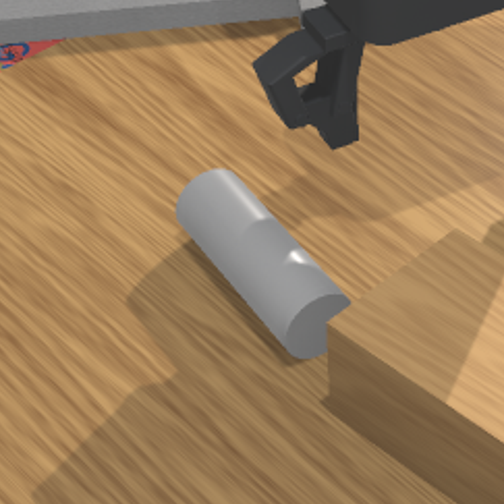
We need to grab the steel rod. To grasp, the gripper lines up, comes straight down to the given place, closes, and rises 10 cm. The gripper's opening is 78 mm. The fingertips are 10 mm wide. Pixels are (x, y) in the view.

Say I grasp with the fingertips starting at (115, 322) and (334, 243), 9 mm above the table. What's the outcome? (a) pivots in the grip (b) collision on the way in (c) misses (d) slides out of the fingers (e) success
e
